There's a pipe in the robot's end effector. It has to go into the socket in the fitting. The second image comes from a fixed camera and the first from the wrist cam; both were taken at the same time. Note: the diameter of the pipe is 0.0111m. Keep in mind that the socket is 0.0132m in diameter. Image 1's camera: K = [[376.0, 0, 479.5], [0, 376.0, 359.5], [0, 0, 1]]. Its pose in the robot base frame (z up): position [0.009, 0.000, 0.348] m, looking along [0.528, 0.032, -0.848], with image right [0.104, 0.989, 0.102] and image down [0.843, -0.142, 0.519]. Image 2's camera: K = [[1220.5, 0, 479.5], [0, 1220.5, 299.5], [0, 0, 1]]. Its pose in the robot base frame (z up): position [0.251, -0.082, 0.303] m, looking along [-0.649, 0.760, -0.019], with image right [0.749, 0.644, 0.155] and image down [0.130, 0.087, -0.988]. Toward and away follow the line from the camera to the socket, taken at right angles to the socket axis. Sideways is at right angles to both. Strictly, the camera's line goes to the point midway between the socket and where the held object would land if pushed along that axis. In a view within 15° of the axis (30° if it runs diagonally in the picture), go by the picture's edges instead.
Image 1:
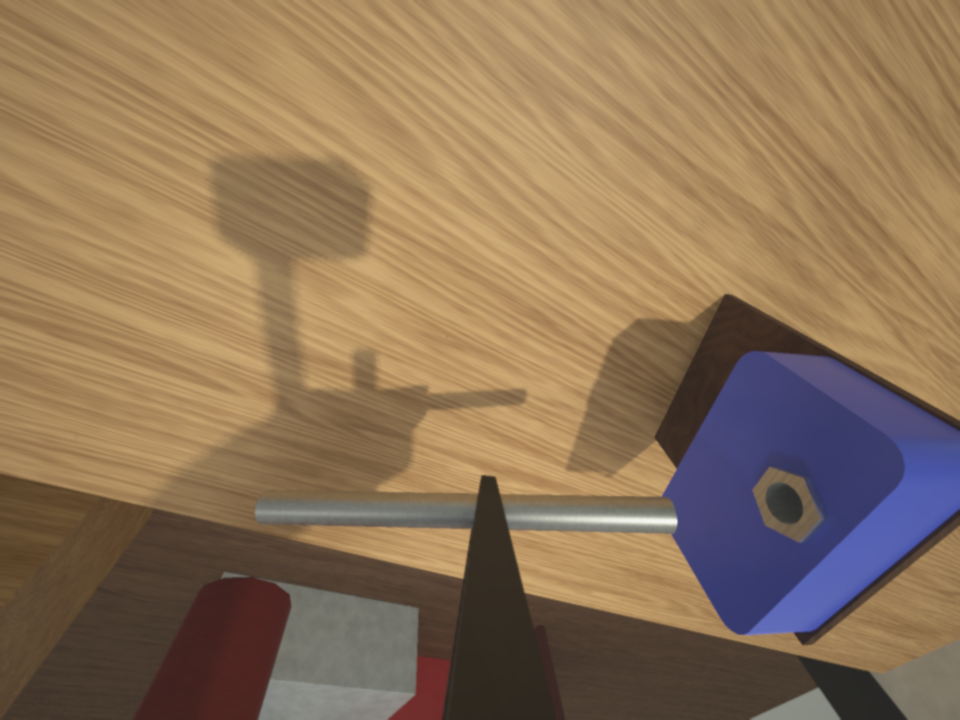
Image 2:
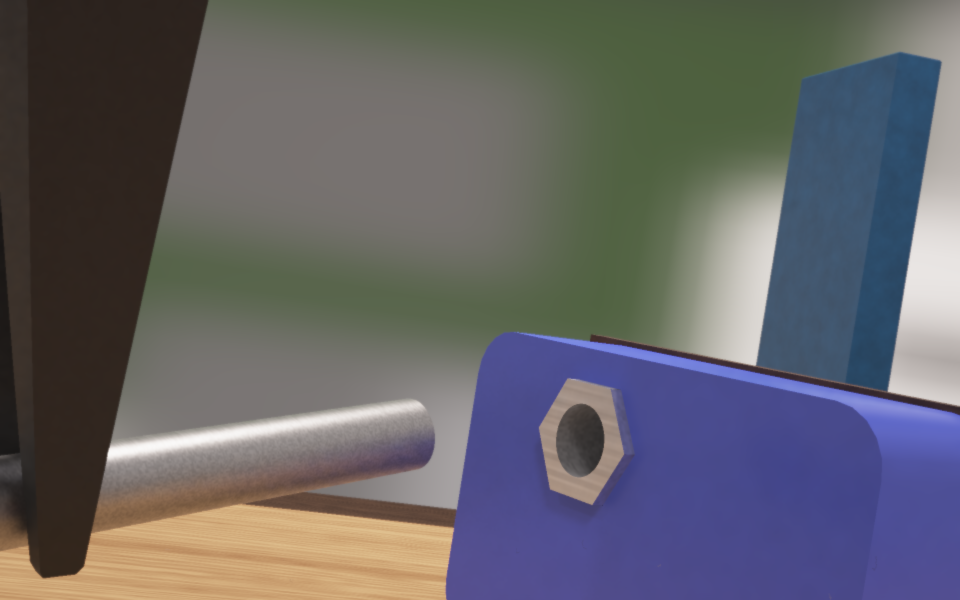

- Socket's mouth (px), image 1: [783, 502]
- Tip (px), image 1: [668, 515]
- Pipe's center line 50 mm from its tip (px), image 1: [514, 511]
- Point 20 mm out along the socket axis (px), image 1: [730, 502]
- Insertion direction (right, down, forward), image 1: [0.99, 0.06, 0.16]
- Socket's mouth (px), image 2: [579, 440]
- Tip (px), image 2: [410, 434]
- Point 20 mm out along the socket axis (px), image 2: [490, 434]
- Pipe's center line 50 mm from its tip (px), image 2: [115, 483]
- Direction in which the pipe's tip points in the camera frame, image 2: [0.71, -0.05, 0.70]
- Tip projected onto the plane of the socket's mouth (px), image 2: [601, 445]
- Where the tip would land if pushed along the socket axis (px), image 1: [774, 514]
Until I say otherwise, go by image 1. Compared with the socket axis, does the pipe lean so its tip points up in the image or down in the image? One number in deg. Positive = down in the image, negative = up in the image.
1
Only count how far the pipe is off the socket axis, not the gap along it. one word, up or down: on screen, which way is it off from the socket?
down
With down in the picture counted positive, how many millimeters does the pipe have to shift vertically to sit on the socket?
-3.7 mm
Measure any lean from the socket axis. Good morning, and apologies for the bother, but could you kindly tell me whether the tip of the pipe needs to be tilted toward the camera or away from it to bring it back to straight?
Away
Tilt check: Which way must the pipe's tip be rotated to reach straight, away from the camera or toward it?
The tip must be rotated 13° away from the camera.
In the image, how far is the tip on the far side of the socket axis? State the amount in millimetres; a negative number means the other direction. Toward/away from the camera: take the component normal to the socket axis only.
4.5
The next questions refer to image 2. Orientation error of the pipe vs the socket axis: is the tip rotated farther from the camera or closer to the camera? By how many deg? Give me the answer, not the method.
Farther, 8°
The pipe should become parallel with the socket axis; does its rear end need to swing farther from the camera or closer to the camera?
Farther
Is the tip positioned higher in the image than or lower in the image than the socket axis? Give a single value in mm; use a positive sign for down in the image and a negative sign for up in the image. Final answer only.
0.7
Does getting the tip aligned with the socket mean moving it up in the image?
Yes
